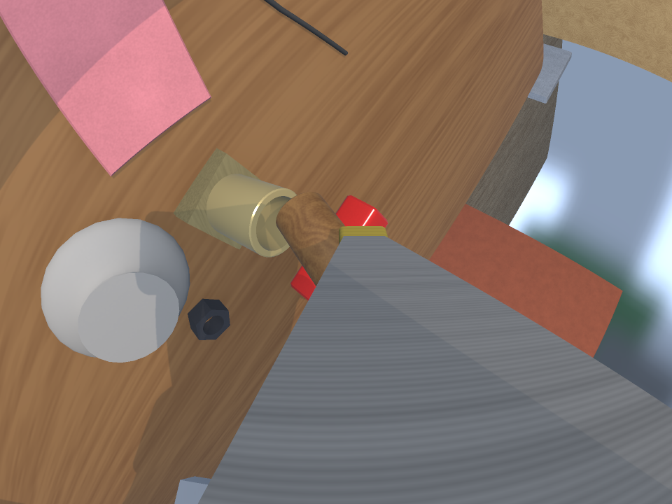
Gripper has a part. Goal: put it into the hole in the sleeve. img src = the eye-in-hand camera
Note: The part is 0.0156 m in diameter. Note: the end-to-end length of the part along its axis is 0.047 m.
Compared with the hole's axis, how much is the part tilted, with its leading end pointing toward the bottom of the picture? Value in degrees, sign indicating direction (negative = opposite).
-27
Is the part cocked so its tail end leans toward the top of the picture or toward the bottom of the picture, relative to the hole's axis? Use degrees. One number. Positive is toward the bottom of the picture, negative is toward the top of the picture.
27
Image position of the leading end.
[299, 211]
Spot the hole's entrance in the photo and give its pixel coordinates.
[278, 223]
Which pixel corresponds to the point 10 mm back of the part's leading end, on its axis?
[316, 235]
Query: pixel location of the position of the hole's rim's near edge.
[258, 216]
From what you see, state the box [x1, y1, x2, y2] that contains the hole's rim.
[256, 196, 298, 250]
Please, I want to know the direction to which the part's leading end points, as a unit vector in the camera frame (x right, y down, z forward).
[-0.53, -0.73, 0.43]
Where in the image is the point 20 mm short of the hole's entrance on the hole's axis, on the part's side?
[328, 245]
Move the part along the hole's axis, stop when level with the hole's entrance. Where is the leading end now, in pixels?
[284, 206]
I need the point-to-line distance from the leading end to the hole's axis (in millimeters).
6
